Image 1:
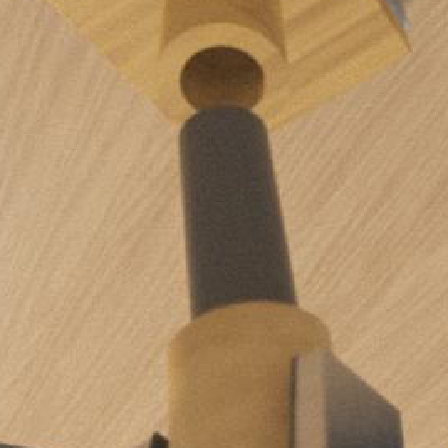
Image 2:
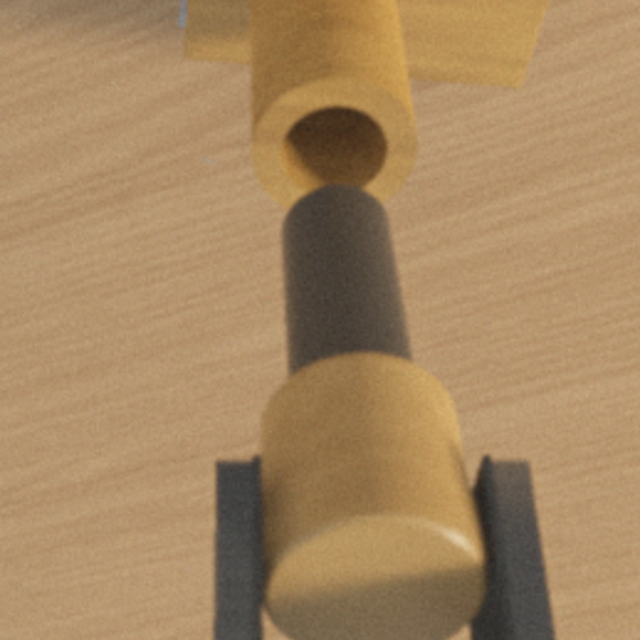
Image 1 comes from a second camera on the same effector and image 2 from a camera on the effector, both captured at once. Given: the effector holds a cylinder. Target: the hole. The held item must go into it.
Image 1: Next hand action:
Tilt the cylinder's tail end 4.8° to the left and 5.2° nearer to the camera, pivoting on its tip. Move the cylinder 1 mm further from the camera. Then slide it straight in.
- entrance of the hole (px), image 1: (222, 83)
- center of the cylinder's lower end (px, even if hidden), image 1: (222, 132)
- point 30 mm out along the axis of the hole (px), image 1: (222, 200)
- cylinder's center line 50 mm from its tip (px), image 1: (257, 418)
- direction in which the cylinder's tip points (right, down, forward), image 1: [-0.15, -0.77, 0.62]
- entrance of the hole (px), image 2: (334, 152)
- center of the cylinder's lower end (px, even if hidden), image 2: (334, 226)
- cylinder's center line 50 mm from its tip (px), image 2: (363, 494)
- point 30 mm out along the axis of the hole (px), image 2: (346, 299)
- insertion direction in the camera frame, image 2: [0.00, -0.79, 0.61]
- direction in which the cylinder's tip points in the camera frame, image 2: [0.00, -0.71, 0.70]
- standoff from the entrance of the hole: 15 mm
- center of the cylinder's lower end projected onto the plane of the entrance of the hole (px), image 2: (329, 157)
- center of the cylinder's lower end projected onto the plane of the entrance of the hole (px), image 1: (222, 78)
